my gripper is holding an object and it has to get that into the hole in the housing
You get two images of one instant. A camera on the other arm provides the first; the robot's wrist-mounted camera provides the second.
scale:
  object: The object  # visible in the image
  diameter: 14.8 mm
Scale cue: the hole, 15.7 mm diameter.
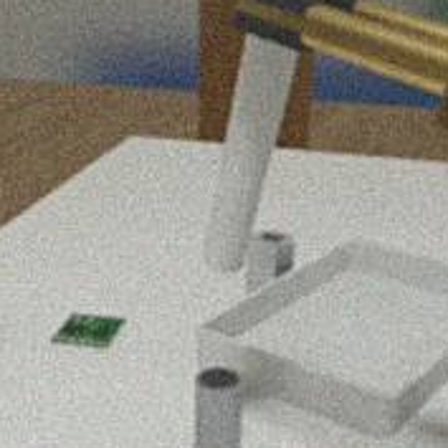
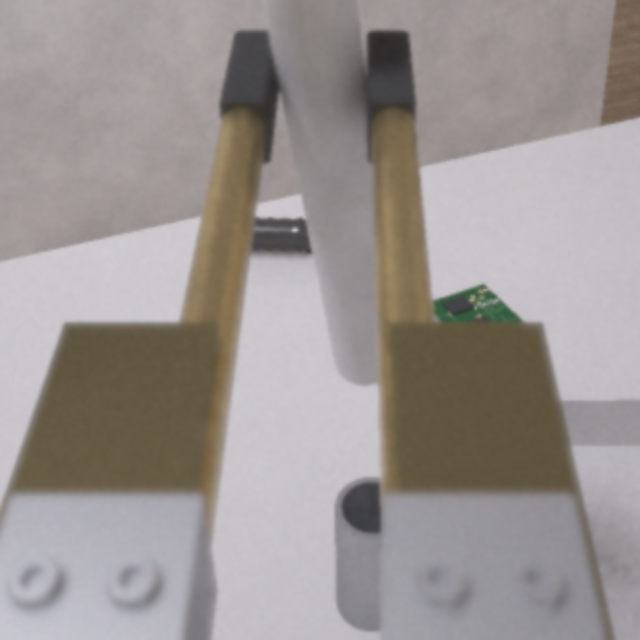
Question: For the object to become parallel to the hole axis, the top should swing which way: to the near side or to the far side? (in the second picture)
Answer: Far side
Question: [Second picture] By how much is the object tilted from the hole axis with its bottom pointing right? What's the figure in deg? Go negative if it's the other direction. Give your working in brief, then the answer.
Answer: Bottom at (366, 356)
50 mm back along its center line: (343, 209)
If it were straight, that would be at (367, 164)
The difference has a component of 23.1 px left
At about 5.01 px/mm, that's 23.1 / 5.01 = 4.6 mm
Its top leans asin(4.6 / 50) = 5° that way, so its bottom points right
Answer: 5
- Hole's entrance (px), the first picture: (219, 378)
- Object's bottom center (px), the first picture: (222, 260)
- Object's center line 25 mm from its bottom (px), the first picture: (237, 197)
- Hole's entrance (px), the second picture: (372, 506)
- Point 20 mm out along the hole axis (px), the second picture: (373, 447)
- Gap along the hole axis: 48.9 mm
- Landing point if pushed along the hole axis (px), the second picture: (365, 511)
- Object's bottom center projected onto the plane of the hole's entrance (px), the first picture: (219, 381)
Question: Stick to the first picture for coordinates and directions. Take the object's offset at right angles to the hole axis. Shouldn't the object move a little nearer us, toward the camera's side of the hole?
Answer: No
